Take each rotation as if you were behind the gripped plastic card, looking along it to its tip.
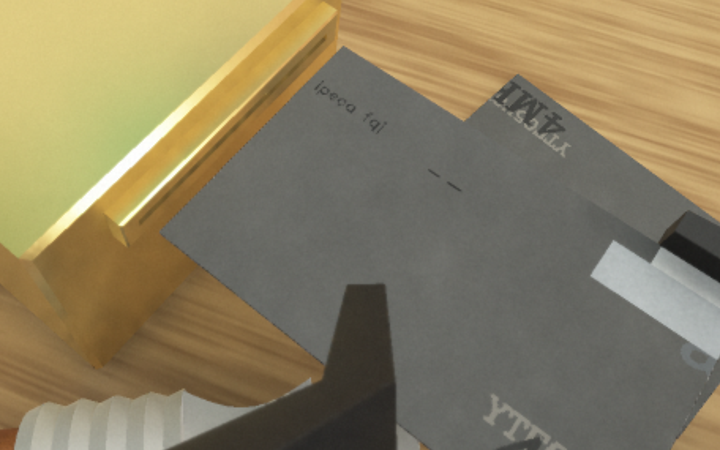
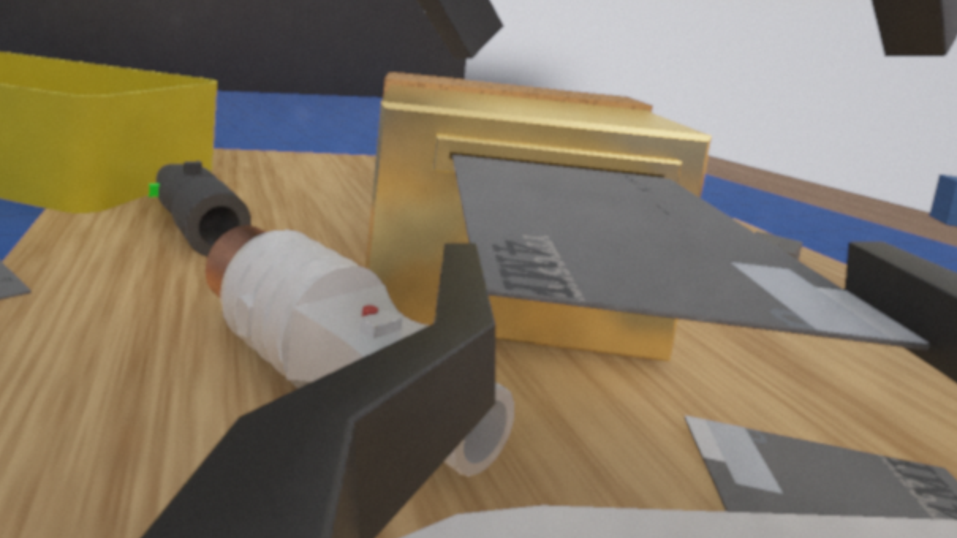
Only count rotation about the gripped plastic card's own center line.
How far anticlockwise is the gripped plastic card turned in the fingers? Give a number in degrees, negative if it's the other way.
-7

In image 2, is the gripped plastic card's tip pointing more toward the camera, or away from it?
Away

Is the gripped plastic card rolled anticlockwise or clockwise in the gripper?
Clockwise
